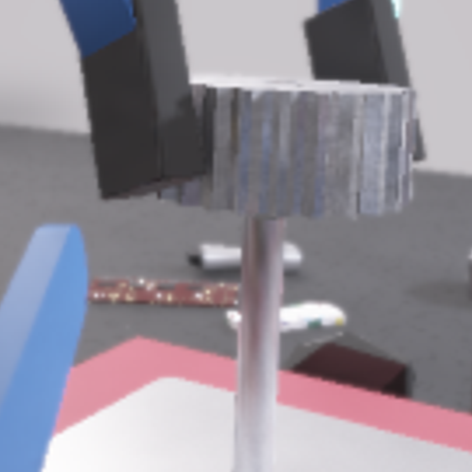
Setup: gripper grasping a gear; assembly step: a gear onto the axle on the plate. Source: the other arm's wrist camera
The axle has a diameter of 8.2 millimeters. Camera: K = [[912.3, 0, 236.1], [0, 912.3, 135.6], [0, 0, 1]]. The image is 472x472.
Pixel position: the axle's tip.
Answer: (264, 215)
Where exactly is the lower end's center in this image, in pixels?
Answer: (277, 192)
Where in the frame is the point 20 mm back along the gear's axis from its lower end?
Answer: (282, 85)
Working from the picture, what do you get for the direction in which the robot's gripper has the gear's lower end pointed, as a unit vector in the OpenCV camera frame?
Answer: [-0.05, 0.99, 0.11]
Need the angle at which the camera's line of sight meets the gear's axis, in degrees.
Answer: 80.4°
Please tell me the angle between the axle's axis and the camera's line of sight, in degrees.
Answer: 78.9°
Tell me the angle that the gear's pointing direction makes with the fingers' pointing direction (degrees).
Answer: 19.6°
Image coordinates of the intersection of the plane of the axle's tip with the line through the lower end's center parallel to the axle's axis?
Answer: (275, 218)
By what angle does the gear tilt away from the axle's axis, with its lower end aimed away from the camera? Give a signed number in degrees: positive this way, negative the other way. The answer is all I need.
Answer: 0.0
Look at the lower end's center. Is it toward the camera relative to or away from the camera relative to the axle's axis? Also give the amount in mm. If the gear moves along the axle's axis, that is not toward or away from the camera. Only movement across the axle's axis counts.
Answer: Can't tell exactly from this view: somewhere between 5.0 mm toward and 10.0 mm away. I'd look again from closer, or from another side.
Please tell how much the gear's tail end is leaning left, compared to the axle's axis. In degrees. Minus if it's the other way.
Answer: 0.0
